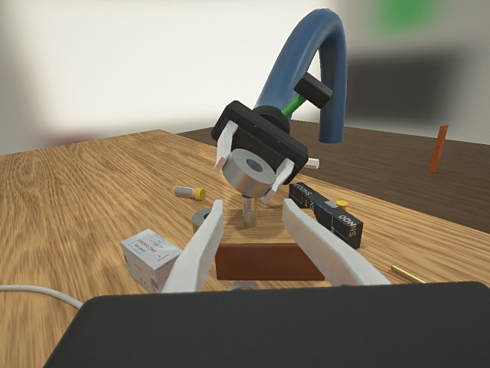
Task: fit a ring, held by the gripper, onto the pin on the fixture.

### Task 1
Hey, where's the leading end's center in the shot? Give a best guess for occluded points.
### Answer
[244, 179]

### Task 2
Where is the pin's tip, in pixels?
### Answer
[249, 195]

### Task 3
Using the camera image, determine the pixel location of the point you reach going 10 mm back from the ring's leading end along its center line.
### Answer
[249, 172]

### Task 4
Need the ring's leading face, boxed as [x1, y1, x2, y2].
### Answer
[222, 163, 265, 198]

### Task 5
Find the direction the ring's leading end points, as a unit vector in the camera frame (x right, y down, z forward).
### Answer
[-0.51, 0.72, 0.47]

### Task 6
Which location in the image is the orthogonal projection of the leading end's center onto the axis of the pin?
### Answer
[248, 179]

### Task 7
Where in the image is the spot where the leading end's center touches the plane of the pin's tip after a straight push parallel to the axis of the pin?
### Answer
[244, 195]

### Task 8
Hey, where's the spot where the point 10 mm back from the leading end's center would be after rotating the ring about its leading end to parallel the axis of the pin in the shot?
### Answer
[243, 170]

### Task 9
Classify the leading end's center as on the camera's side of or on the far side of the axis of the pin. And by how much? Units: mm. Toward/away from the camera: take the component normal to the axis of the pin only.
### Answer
Unclear from this view: probably between 8 mm to the camera's side and 2 mm to the far side. A closer look or another angle would help.

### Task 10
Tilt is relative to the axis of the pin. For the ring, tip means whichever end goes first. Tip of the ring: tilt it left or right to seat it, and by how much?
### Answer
Right by 33°

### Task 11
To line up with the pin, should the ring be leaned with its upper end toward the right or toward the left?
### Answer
Its upper end should be leaned toward the left.

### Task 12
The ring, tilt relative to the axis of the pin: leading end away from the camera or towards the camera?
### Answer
away
